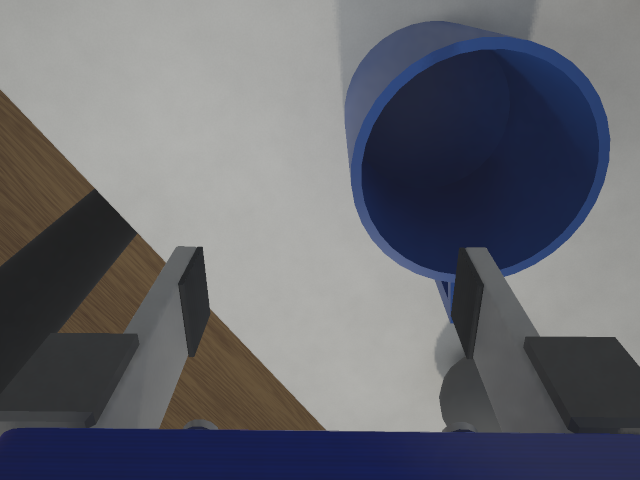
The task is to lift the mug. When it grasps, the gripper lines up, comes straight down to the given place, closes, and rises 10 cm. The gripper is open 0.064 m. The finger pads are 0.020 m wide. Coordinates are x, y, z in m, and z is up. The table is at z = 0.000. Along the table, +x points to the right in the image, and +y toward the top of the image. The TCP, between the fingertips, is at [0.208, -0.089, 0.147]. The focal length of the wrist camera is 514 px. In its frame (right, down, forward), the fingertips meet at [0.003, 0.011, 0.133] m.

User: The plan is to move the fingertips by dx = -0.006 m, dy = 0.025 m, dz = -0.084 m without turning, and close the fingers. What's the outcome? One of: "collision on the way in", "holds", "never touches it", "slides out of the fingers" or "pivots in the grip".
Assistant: holds

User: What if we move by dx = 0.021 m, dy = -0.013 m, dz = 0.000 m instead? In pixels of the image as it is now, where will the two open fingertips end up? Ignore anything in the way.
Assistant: [288, 324] and [527, 326]

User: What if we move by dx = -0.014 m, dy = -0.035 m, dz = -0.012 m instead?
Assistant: [180, 358] and [387, 359]
